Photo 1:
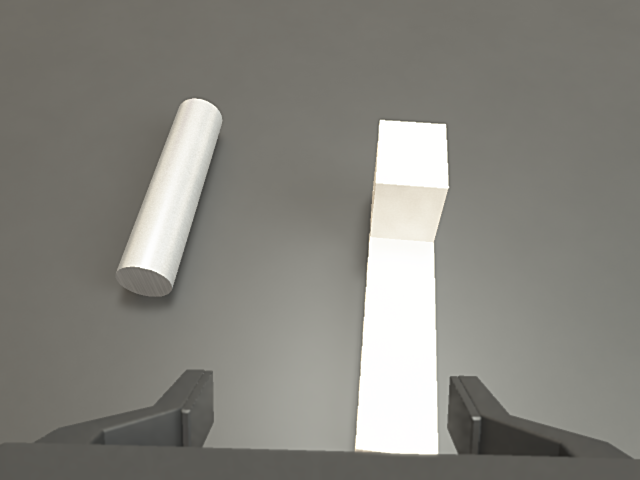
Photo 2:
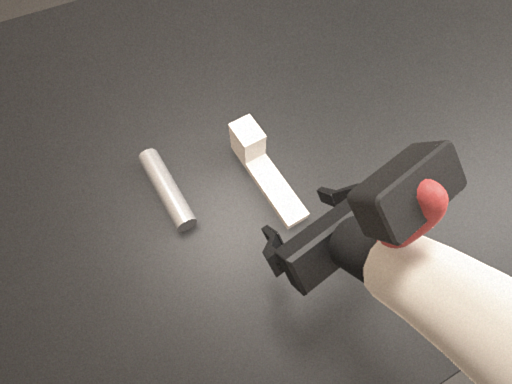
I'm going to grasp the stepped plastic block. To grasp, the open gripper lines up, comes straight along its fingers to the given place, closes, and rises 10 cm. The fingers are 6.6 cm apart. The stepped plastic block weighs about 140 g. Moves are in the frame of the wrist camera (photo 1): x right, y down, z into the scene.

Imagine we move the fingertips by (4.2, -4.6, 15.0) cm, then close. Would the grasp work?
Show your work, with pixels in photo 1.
Open fingertips: (341, 237) and (459, 239)
Their height above the table: 1.0 cm
Way in: clear.
The fingers overlap it by 1.6 cm from their tips.
Width at the pads: 3.5 cm
Once gripped, the pads press on it about 5° from head-on.
Weight: about 140 g
Center of mass: (402, 244)
The pads can hold that.
Answer: Yes.

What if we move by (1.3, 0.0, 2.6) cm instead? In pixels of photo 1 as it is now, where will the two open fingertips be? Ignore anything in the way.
(268, 373) and (468, 378)

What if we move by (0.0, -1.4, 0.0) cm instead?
(214, 347) and (447, 353)

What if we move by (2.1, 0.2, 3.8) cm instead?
(293, 372) and (481, 376)
